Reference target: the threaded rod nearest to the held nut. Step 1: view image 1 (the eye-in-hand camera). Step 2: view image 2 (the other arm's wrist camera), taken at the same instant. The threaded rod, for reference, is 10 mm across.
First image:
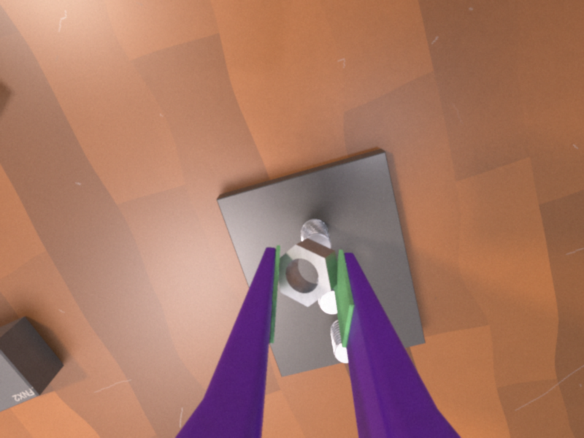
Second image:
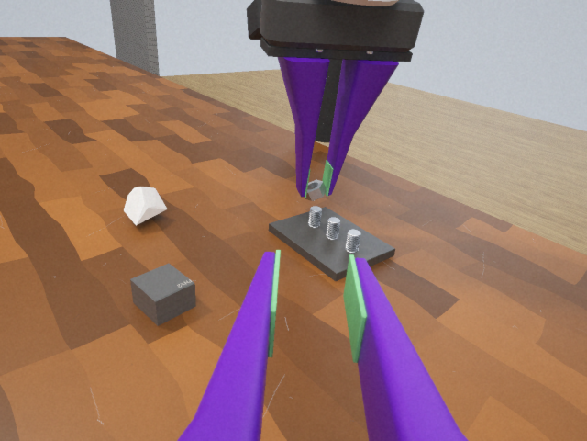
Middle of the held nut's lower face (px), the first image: (313, 267)
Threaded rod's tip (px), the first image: (316, 247)
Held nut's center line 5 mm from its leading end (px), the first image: (306, 272)
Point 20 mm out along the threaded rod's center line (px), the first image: (321, 275)
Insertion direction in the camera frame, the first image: [0.00, -0.33, 0.94]
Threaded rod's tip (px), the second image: (316, 208)
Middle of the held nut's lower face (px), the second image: (316, 194)
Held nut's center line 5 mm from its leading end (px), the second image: (313, 189)
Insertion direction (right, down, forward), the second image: [-0.08, 0.88, 0.47]
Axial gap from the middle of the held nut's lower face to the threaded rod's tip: 13 mm
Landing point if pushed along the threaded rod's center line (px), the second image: (314, 209)
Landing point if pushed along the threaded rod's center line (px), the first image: (311, 249)
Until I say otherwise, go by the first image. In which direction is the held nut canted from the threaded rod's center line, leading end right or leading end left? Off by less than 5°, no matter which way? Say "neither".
Right
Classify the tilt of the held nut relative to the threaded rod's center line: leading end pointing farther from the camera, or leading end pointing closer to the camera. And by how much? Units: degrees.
11° farther
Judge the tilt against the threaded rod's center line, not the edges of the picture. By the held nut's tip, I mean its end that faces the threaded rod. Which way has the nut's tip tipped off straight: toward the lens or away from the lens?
Away from the lens, by 11°.
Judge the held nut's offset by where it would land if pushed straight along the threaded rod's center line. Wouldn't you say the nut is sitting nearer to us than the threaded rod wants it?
No
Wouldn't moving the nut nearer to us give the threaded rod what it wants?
Yes
